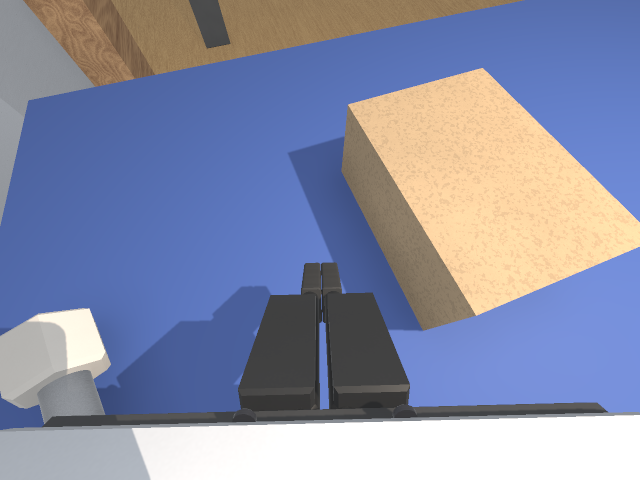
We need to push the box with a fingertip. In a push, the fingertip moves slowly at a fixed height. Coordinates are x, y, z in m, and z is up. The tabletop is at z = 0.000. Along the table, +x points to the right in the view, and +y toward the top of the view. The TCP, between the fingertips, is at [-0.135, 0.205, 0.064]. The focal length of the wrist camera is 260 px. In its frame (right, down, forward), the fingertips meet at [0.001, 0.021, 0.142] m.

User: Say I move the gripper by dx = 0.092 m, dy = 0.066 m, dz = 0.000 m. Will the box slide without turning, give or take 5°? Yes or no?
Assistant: Yes

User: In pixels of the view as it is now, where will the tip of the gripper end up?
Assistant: [462, 178]

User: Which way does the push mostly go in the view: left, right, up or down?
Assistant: right
